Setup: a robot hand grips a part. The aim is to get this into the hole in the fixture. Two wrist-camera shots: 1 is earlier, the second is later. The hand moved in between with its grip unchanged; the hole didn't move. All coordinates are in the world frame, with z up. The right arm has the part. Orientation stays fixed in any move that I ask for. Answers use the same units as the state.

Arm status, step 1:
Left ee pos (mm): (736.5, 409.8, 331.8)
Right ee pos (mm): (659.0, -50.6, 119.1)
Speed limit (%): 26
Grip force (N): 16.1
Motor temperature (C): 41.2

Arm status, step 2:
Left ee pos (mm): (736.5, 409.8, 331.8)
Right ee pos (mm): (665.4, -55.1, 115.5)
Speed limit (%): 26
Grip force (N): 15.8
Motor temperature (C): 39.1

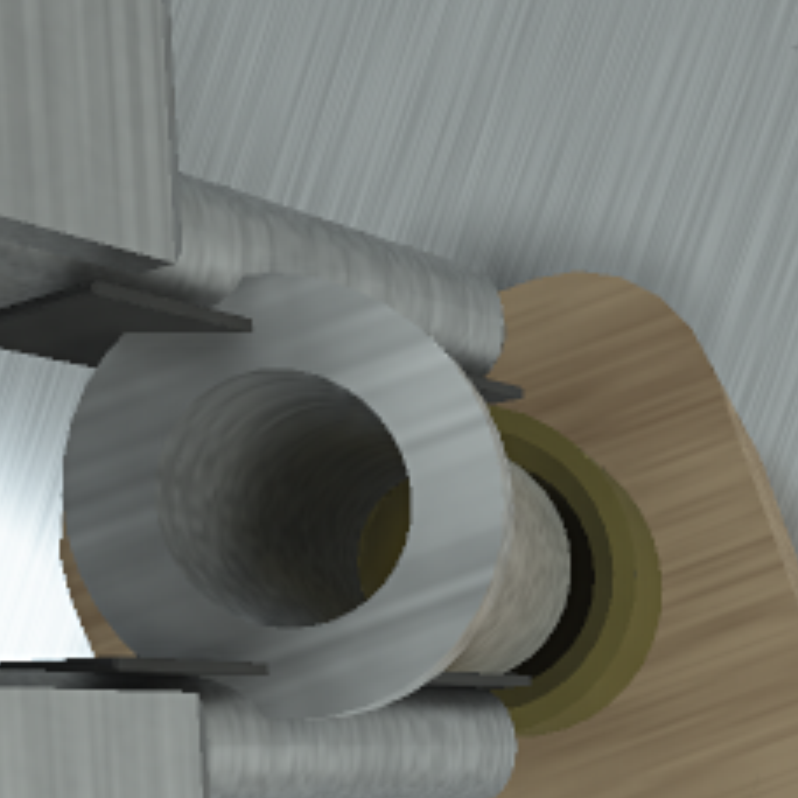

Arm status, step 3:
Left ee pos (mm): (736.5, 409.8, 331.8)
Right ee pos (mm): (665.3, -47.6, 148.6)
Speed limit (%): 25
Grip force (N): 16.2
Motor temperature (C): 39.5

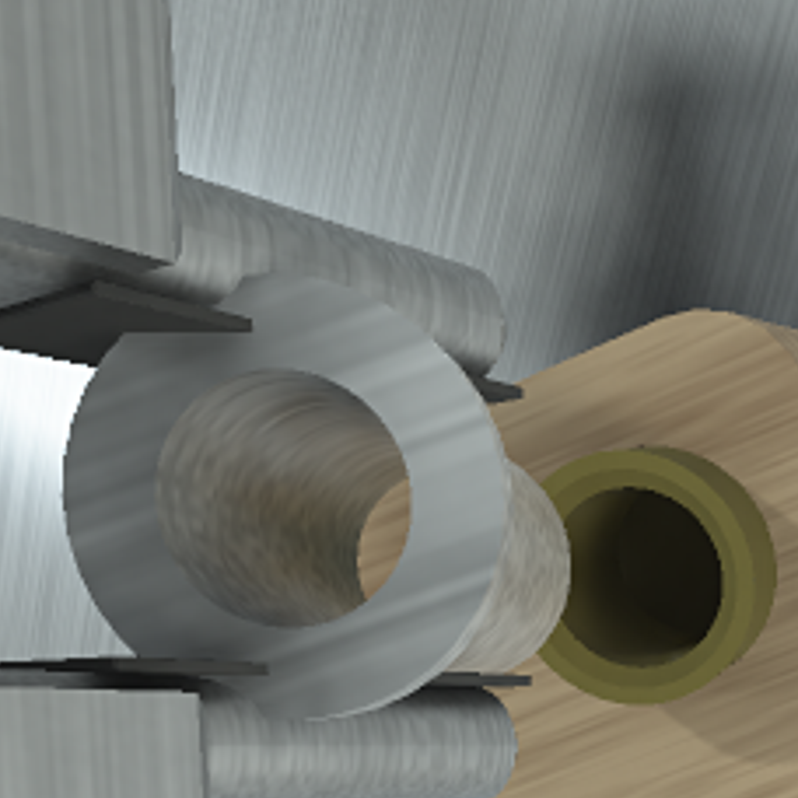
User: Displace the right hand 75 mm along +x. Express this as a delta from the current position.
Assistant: (75.0, 0.0, 0.0)
